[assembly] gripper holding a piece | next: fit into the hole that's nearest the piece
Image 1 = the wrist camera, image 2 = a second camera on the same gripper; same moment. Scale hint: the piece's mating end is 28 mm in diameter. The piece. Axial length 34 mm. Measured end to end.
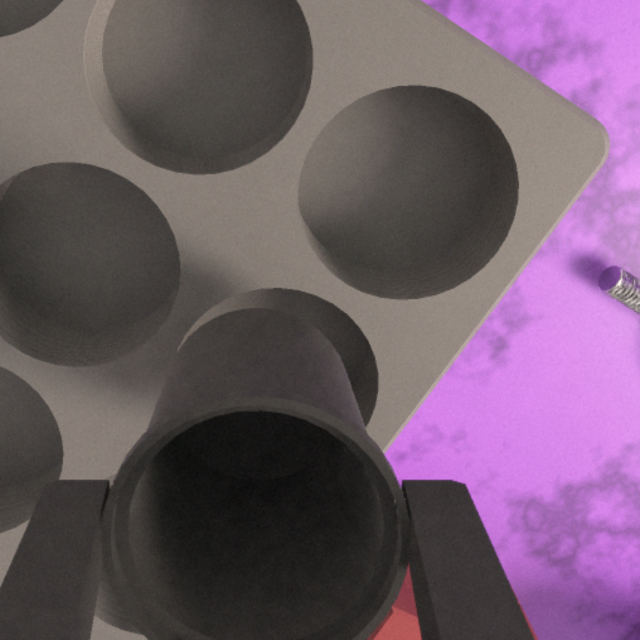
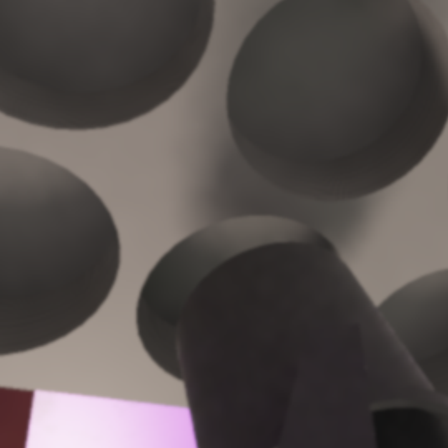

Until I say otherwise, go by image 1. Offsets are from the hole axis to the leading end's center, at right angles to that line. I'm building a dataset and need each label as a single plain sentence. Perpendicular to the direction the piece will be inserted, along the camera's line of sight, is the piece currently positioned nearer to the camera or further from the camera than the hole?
It is positioned nearer to the camera.
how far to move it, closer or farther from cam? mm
farther, 3 mm
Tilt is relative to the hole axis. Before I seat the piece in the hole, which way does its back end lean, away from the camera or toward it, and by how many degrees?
Toward the camera, by 4.4 degrees.
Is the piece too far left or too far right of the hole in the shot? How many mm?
Left, 3 mm
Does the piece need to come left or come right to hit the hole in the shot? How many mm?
Right, 3 mm
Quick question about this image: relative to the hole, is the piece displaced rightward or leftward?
It's displaced leftward.
